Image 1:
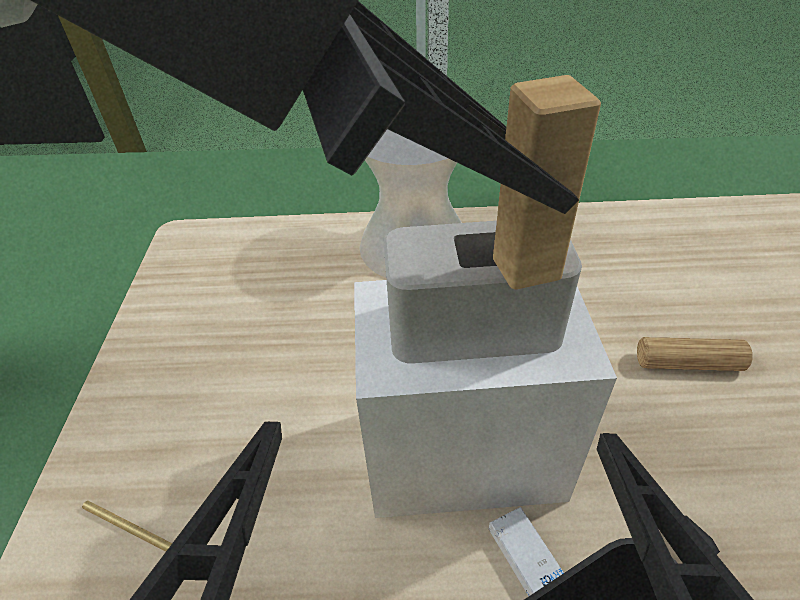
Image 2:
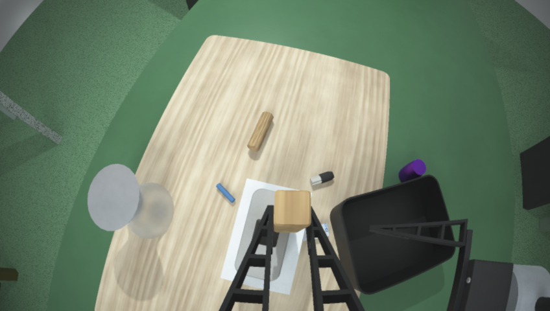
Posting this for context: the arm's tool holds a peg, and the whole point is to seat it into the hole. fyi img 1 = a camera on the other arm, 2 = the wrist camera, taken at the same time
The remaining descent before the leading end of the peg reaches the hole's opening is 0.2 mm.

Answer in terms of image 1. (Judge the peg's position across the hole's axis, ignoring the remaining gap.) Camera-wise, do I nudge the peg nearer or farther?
farther

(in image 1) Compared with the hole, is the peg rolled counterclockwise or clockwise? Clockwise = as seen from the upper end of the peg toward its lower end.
counterclockwise

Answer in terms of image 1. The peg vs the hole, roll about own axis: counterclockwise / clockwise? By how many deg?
counterclockwise, 11 degrees

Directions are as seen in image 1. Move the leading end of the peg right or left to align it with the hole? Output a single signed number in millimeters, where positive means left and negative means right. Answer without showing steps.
17.9

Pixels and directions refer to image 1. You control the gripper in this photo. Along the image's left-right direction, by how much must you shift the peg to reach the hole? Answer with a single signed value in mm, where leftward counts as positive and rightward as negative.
+17.9 mm

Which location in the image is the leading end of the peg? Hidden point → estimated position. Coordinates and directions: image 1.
(526, 269)

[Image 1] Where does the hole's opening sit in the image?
(482, 249)

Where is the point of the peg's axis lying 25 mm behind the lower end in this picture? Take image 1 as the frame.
(534, 216)

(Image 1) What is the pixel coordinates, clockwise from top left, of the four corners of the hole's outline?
(452, 235), (503, 231), (513, 264), (460, 268)

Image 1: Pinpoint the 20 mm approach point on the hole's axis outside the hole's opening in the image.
(485, 208)

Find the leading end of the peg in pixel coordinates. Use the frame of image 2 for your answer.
(286, 220)

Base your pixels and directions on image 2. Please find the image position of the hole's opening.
(266, 233)

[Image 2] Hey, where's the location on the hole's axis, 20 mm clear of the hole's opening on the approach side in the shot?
(265, 232)

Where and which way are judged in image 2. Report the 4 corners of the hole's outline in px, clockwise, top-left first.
(257, 218), (281, 224), (275, 248), (251, 242)

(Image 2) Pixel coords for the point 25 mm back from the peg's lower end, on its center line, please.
(288, 216)

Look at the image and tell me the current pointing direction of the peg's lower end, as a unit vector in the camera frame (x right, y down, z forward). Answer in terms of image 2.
[0.01, 0.37, 0.93]

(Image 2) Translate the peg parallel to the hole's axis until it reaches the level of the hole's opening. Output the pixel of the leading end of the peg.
(286, 220)

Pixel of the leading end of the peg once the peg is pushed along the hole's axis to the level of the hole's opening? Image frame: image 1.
(526, 269)
